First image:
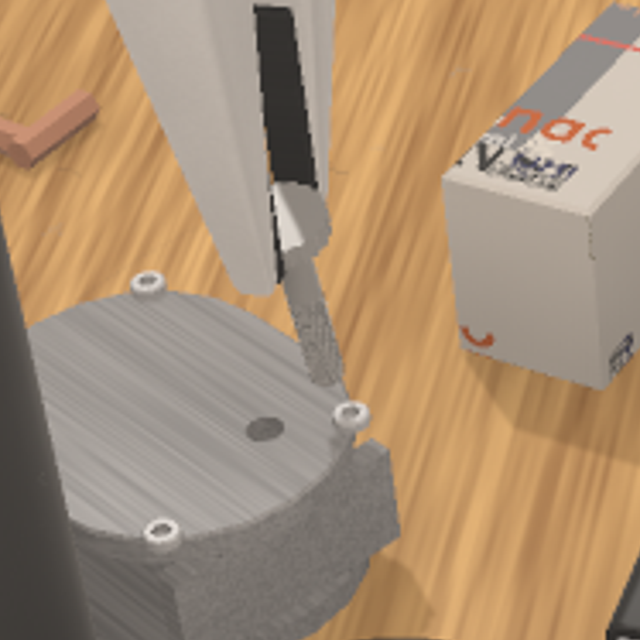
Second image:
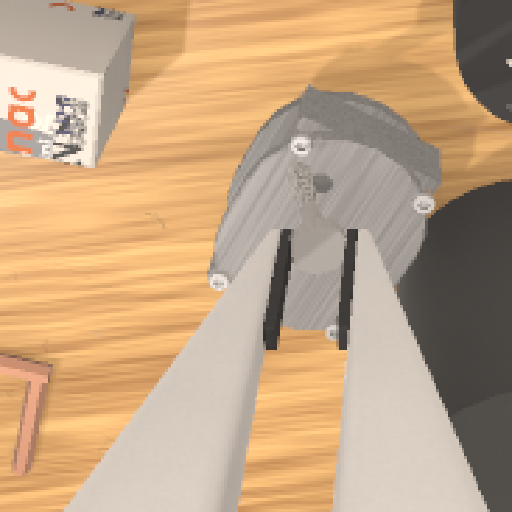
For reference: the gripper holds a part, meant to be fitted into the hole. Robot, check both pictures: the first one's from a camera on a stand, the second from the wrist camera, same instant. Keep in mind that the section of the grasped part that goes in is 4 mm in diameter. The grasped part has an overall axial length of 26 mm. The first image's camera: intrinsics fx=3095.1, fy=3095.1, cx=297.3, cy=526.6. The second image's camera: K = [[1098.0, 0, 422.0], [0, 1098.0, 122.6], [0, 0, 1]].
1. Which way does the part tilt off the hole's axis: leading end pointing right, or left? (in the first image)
Right

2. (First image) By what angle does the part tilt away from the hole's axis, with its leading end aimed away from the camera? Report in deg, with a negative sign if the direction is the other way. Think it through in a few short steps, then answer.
Leading end at [327, 373]
20 mm back along its center line: [292, 253]
If it were straight, that would be at [305, 222]
The difference has a component of 23.6 px closer to the camera
At about 5.54 px/mm, that's 23.6 / 5.54 = 4.3 mm
Its tail end leans asin(4.3 / 20) = 12° that way, so its leading end points farther from the camera
So: 12
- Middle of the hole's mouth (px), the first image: [264, 429]
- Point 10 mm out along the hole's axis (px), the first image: [252, 357]
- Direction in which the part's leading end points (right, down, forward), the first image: [0.19, 0.58, 0.79]
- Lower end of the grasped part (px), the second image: [298, 170]
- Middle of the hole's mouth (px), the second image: [321, 183]
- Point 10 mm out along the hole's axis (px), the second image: [317, 213]
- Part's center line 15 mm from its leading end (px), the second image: [310, 215]
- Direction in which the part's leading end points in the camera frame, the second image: [-0.23, -0.47, 0.85]
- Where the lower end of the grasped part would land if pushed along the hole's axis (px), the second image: [302, 152]
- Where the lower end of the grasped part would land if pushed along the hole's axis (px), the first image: [334, 418]

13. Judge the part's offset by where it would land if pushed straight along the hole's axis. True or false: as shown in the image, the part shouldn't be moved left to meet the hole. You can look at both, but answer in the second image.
True

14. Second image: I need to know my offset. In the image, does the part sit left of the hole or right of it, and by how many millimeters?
Left of it, 4.6 mm

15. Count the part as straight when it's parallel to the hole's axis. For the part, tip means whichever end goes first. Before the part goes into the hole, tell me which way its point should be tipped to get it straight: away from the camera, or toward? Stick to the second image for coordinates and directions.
Toward

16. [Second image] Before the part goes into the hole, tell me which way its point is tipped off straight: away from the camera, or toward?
Away
